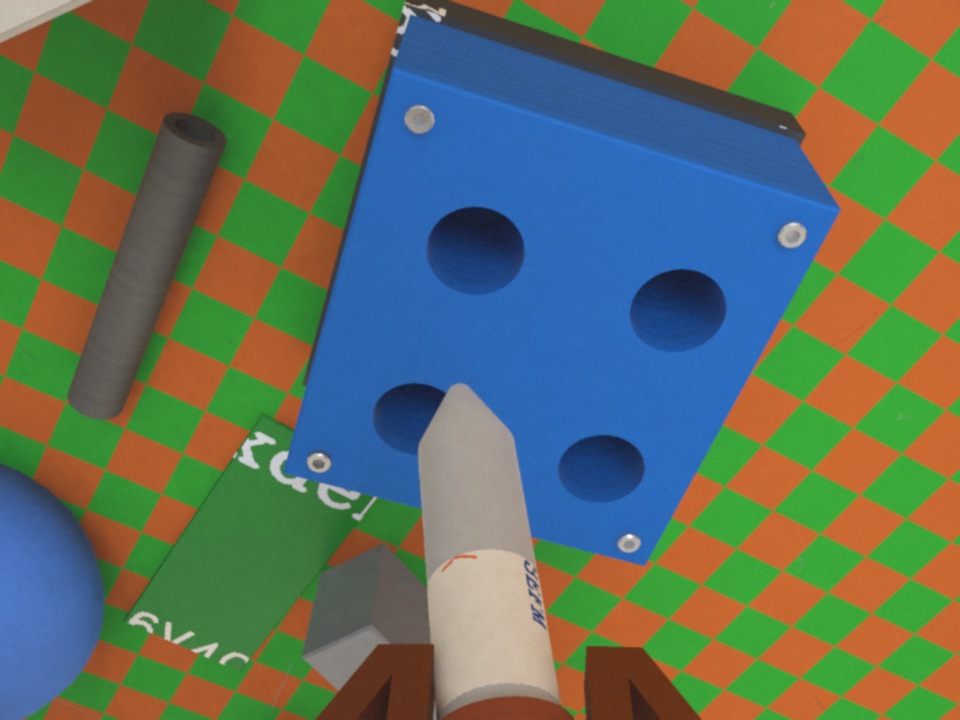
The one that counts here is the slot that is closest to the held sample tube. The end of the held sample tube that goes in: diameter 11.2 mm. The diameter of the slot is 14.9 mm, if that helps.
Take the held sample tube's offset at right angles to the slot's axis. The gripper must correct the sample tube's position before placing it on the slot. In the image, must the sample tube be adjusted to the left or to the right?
To the right

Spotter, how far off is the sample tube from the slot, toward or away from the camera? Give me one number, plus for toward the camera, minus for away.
-0.8 mm

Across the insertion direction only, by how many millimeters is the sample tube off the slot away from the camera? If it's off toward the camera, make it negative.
+0.8 mm

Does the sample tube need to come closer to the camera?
Yes.

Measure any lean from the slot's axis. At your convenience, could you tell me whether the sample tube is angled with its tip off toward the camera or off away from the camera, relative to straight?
Toward

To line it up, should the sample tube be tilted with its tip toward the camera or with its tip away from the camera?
Tilt it 7.0° with its tip away from the camera.

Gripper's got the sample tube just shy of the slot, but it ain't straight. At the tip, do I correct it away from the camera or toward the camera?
Away

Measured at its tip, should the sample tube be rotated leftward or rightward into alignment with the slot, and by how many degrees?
Rightward, 7.6°
